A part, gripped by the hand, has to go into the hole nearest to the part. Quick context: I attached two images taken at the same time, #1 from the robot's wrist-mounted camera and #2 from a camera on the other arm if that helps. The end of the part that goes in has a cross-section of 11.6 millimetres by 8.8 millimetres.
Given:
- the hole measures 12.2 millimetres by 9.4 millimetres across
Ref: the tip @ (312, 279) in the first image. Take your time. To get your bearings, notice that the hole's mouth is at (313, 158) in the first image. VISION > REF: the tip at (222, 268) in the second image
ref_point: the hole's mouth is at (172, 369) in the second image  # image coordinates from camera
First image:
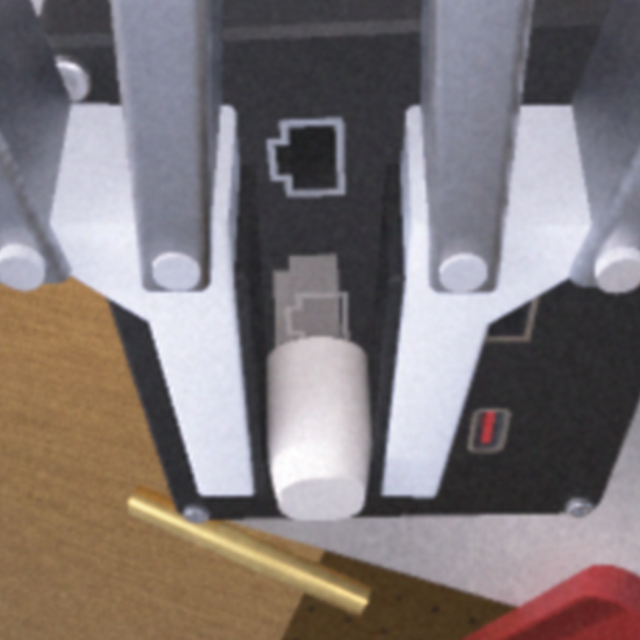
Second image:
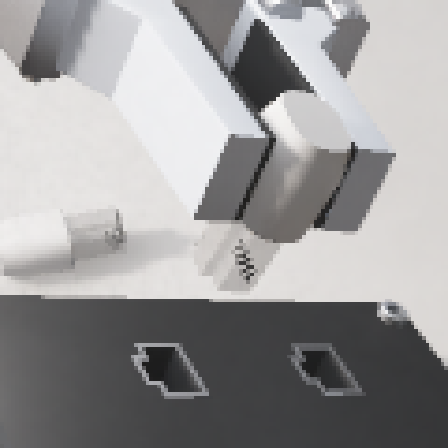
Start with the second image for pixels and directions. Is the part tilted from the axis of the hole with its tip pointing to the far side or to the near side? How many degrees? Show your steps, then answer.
If it were straight, the part would be seen about 59° from end-on
It's seen about 55° from end-on
Its tail end leans 59 - 55 = 4° to the near side, so its tip points to the far side
Answer: 4° to the far side
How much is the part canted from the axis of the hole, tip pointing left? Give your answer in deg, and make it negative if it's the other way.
7
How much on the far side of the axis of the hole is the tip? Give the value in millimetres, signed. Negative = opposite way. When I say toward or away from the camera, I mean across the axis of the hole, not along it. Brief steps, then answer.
The second image: tip at (222, 268), hole at (172, 369)
The first image: tip at (312, 279), hole at (313, 158)
Let g be the gap along the axis, d the offset away from the second image's camera, and s the offset to the right in the second image
s ≈ 0.6 mm
In the second image it looks 19.3 mm out along the axis: 0.83 g + 0.56 d = 19.3
In the first image it looks 16.2 mm out along the axis: 0.65 g - 0.62 d + 0.44 s = 16.2
Solving: g = 23.8 mm, d = -0.8 mm
Answer: -0.8
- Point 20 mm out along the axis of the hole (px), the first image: (312, 254)
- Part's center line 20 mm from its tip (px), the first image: (317, 402)
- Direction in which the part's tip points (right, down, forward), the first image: [-0.03, -0.94, 0.35]
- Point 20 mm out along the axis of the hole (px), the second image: (211, 282)
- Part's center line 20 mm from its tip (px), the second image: (275, 185)
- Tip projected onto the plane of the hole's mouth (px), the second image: (174, 373)
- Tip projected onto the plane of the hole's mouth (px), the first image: (314, 163)
